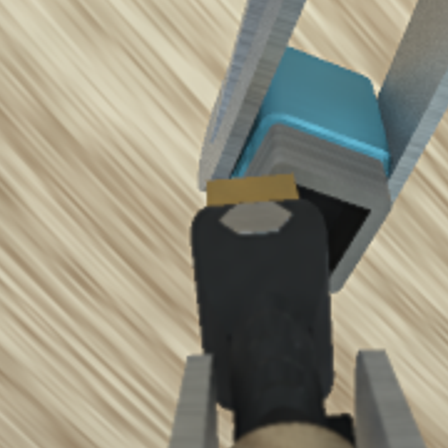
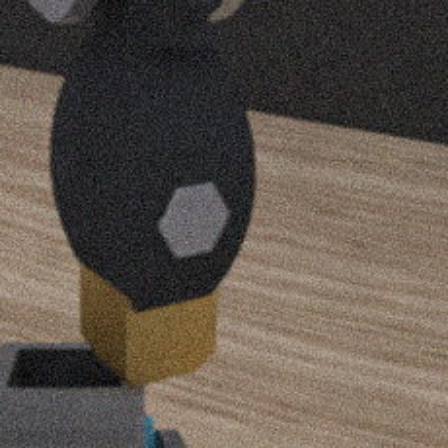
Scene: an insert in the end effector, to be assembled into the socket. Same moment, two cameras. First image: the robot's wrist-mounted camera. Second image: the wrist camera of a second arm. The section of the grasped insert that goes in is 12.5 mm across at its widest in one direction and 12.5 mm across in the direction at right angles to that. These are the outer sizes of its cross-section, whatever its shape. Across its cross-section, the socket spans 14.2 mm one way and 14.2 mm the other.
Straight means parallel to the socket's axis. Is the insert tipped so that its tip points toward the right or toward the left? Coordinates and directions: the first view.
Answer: Its tip points toward the left.
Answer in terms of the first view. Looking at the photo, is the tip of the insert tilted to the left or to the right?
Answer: To the left.
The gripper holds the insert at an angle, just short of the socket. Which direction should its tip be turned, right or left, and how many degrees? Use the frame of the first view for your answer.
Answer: Right, 2 degrees
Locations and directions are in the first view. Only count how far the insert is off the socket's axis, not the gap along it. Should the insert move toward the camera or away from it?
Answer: away
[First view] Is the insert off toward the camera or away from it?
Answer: toward
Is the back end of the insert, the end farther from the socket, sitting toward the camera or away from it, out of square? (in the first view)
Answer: Toward the camera
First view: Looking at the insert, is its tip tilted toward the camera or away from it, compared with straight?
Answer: away
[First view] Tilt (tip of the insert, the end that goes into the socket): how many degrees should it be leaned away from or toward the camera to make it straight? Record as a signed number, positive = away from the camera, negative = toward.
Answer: -7°
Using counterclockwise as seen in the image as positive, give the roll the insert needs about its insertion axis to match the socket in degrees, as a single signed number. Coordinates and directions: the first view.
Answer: -28
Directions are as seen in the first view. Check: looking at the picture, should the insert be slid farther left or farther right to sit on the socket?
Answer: Farther right
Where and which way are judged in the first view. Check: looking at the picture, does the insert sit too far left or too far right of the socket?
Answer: Too far left
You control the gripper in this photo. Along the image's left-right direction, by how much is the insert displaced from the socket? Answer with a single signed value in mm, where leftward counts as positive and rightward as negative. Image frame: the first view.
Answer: +8.1 mm
